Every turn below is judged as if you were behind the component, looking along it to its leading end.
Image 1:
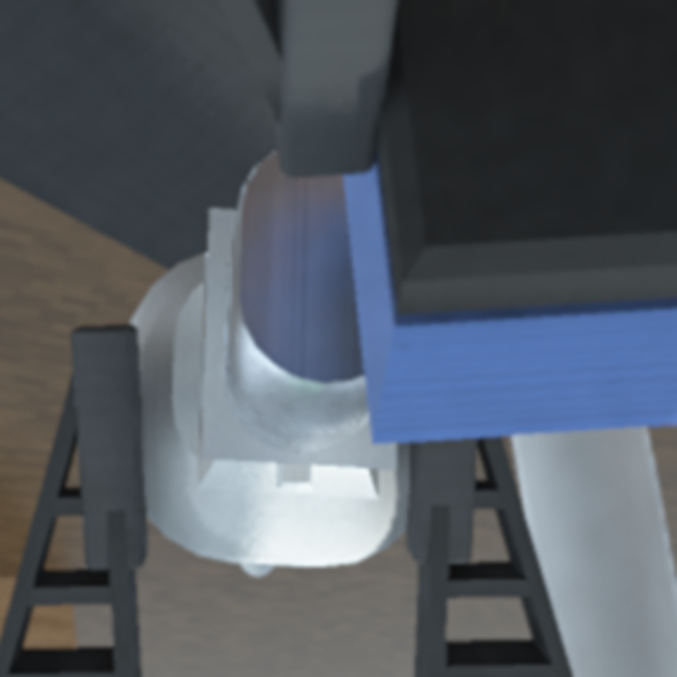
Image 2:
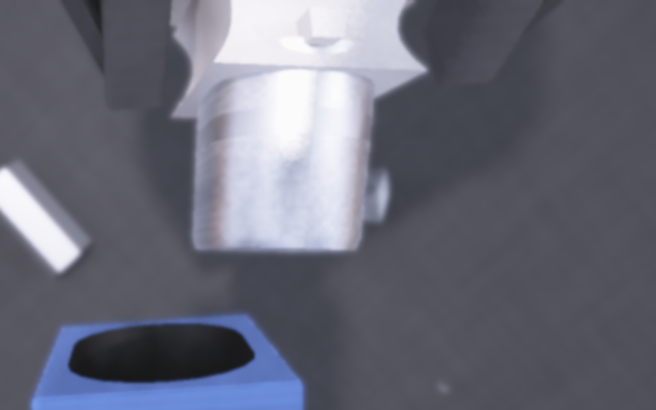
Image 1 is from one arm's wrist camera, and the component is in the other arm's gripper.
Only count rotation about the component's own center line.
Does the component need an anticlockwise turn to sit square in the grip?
No
